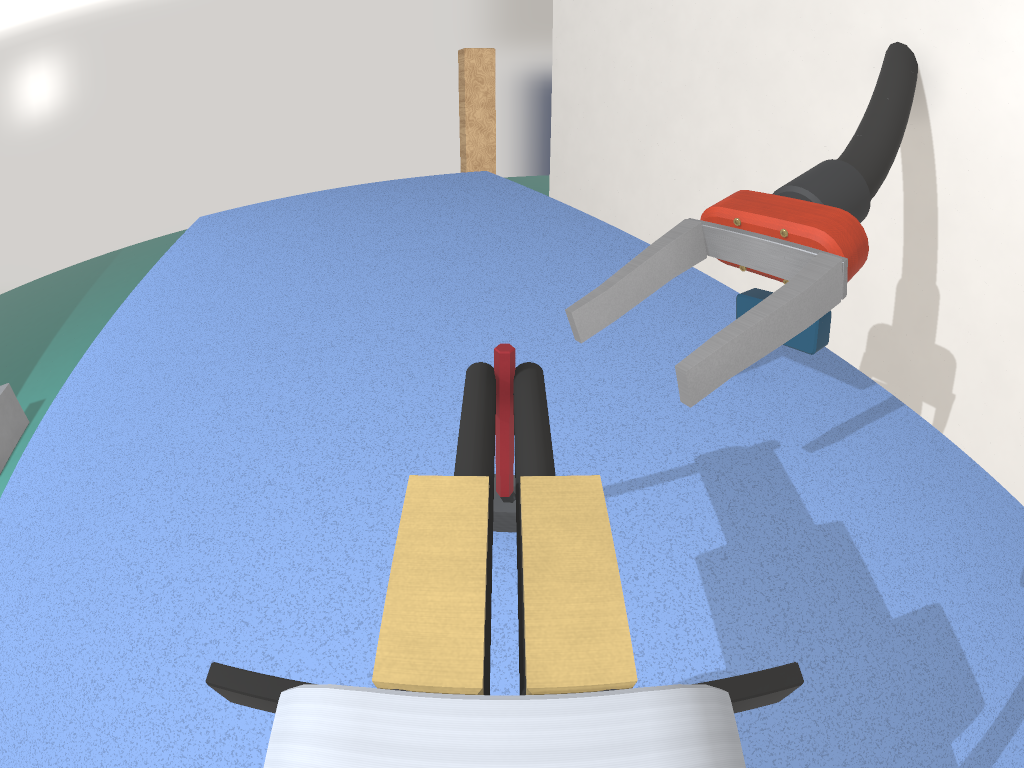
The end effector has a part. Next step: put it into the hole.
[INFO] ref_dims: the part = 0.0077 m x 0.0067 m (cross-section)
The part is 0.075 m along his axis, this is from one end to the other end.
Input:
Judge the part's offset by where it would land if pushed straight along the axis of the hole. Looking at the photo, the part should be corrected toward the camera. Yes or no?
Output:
Yes
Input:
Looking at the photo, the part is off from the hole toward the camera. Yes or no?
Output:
No
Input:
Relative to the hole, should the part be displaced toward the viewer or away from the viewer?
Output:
Toward the viewer
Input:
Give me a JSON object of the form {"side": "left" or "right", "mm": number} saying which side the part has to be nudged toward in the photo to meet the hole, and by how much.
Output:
{"side": "right", "mm": 1.8}
